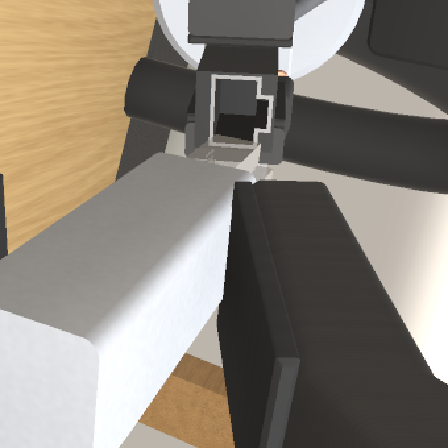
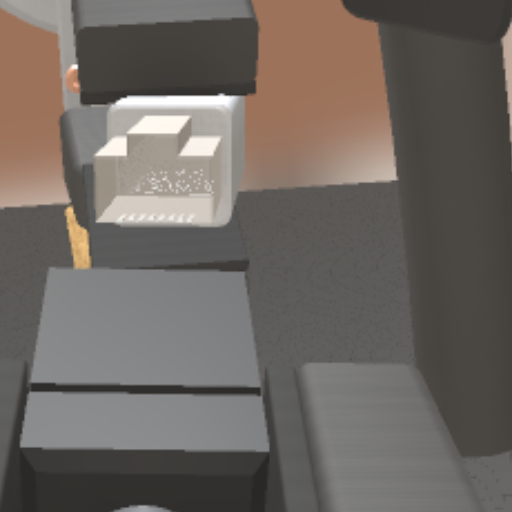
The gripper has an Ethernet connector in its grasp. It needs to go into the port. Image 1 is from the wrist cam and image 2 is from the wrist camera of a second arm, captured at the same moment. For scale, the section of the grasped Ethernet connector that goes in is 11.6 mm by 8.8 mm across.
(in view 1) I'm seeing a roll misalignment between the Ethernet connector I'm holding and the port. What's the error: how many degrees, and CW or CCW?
3° CW
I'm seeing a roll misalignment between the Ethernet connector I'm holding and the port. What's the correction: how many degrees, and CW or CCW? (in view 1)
3° CCW
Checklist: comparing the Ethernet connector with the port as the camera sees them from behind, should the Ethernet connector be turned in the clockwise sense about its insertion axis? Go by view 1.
No
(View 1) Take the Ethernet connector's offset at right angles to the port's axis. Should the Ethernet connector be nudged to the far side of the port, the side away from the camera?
Yes
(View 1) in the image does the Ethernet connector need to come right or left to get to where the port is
left
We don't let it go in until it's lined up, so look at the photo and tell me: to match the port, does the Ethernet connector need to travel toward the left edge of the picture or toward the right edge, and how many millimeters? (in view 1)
Toward the left edge, 1.5 mm
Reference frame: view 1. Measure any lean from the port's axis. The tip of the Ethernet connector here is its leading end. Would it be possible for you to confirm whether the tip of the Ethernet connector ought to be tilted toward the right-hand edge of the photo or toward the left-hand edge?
It ought to be tilted toward the left-hand edge.
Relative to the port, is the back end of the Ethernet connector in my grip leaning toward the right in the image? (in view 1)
No
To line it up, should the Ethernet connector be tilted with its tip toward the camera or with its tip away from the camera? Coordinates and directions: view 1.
Tilt it 6° with its tip toward the camera.
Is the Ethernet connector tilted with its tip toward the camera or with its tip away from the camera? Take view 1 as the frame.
It's tilted 6° with its tip away from the camera.
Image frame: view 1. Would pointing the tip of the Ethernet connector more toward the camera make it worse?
No
